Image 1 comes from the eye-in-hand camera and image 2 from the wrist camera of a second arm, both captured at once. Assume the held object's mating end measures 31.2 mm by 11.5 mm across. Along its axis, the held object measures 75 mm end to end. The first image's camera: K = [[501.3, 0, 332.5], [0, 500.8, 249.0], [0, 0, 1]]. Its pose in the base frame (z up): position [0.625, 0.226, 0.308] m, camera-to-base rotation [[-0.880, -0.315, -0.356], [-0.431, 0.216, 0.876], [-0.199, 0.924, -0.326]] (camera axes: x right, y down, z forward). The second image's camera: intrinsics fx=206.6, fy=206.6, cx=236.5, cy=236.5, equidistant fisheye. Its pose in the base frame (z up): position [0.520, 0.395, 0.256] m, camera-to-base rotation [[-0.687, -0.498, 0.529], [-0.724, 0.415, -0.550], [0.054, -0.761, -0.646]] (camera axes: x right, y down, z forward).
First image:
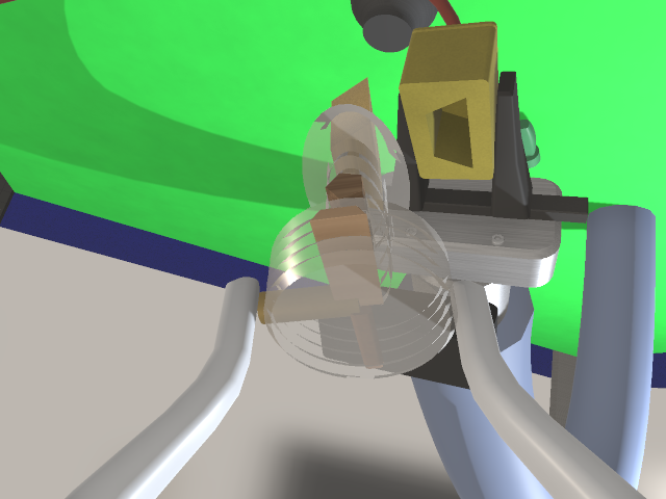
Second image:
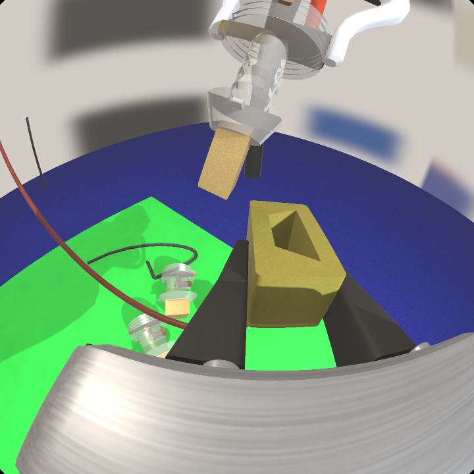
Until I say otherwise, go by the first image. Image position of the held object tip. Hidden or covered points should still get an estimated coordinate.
(355, 123)
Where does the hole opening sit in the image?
(449, 136)
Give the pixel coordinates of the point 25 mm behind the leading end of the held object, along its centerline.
(357, 176)
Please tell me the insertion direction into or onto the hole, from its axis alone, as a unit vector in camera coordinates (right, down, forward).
[0.24, -0.87, 0.43]
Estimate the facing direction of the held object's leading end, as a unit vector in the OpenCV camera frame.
[0.02, -0.75, 0.66]
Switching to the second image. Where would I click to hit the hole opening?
(289, 229)
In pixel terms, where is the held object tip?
(217, 188)
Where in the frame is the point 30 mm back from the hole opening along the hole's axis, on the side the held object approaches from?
(305, 140)
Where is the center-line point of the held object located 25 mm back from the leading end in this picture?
(239, 126)
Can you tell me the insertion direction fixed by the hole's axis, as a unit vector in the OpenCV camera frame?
[-0.06, 0.83, 0.55]
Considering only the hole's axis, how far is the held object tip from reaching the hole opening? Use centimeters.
0.8 cm
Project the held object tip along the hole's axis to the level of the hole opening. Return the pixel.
(217, 205)
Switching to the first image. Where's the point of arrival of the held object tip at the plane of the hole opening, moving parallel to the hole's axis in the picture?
(361, 105)
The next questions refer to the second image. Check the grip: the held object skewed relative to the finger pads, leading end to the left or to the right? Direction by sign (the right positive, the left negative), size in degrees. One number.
0
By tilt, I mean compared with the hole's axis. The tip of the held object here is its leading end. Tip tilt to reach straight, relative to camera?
13° away from the camera.
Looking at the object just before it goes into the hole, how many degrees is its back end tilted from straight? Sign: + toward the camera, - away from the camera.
-13°
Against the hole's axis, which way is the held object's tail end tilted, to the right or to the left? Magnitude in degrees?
15° right
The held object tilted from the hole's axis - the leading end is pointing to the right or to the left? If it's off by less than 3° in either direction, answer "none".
left
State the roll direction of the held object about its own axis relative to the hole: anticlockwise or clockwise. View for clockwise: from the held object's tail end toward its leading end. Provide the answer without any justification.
clockwise
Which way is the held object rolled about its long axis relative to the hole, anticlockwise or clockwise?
clockwise
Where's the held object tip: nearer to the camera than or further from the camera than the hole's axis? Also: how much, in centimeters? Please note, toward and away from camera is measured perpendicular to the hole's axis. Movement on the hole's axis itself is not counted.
1.3 cm further
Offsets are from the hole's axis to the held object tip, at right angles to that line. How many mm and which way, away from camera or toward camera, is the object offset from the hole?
13 mm away from the camera.
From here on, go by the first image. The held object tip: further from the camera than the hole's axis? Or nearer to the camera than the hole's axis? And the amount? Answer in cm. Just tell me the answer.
0.6 cm nearer
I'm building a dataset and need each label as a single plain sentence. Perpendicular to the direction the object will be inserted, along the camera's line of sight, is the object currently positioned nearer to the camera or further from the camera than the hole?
It is positioned nearer to the camera.
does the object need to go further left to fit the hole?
no
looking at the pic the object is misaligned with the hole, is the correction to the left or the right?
to the right
